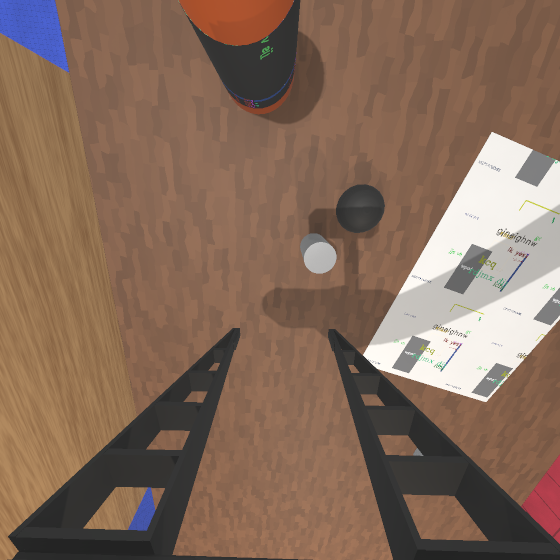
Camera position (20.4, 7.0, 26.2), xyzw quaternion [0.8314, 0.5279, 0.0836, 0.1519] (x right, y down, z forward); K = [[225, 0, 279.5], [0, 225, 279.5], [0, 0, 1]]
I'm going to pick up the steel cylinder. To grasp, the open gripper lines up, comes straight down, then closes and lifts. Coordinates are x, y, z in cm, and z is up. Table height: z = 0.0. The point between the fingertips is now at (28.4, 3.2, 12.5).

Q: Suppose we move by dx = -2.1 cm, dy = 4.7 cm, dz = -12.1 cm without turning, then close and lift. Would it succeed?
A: Yes

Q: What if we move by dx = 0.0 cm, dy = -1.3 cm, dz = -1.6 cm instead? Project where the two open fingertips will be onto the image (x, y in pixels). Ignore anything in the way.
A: (229, 326) and (309, 327)

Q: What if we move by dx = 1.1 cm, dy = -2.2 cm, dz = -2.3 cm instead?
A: (229, 336) and (303, 337)

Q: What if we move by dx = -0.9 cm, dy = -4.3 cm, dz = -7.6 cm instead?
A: (213, 299) and (273, 300)

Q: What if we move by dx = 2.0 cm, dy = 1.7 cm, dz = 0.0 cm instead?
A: (273, 344) and (360, 345)
